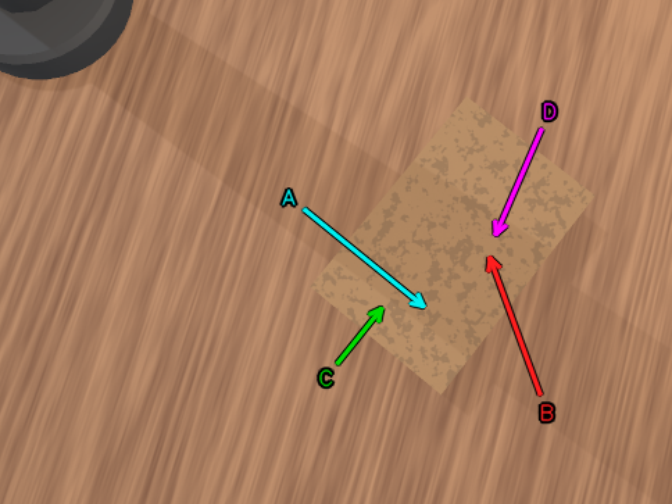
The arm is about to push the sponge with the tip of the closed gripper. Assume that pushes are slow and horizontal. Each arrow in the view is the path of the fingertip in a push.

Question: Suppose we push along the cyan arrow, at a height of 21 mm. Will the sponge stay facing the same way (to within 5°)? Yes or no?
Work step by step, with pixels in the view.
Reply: The push goes from (304, 209) to (423, 306).
In the view, it goes mostly right.
The center of mass is at (447, 244).
The push's line passes below the center of mass.
Pushing right, below the center of mass, turns it counterclockwise.
Answer: No
